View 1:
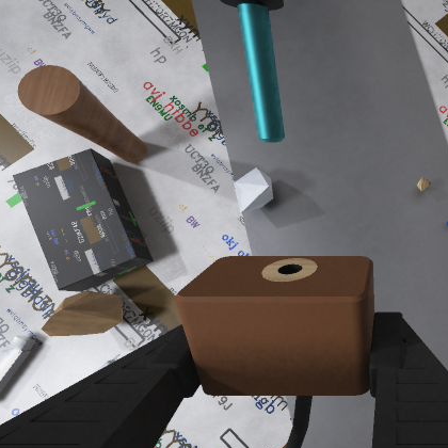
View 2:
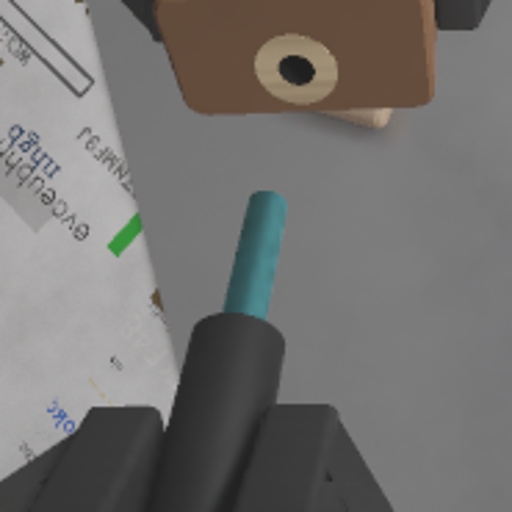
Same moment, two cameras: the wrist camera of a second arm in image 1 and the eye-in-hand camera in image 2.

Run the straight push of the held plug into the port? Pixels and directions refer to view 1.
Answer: Yes. It's lined up and straight, so push it straight in.

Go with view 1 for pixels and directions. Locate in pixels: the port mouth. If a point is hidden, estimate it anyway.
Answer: (290, 269)

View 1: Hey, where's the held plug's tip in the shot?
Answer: (272, 141)

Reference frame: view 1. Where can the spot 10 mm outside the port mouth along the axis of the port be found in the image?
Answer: (282, 217)

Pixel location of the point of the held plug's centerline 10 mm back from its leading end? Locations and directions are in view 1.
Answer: (262, 69)

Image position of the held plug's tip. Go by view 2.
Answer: (268, 200)

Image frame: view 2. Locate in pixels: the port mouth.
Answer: (296, 70)

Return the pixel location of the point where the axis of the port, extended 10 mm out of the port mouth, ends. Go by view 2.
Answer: (285, 123)

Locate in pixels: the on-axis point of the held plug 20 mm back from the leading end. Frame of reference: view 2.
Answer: (234, 359)

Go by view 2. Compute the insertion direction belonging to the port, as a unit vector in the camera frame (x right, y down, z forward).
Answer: [0.00, -0.74, 0.67]

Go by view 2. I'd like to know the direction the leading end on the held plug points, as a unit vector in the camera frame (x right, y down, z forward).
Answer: [0.00, -0.74, 0.67]

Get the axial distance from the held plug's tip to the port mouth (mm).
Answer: 22.4 mm

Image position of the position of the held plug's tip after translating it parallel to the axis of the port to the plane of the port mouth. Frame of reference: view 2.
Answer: (296, 71)

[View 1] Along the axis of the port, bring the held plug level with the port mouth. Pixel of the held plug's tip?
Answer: (290, 268)
